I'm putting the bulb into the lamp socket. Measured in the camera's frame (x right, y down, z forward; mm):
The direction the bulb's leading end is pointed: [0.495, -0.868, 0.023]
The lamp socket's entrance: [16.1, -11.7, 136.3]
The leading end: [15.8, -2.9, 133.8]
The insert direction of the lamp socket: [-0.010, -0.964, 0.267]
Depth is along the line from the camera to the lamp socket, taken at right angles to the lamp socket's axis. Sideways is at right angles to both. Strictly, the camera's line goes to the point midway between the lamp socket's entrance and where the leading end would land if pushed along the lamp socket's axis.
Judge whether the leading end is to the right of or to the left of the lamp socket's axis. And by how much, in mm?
left, 0.4 mm
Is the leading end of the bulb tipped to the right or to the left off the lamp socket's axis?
right
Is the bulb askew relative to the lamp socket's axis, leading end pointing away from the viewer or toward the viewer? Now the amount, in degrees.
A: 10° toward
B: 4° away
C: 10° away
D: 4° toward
A
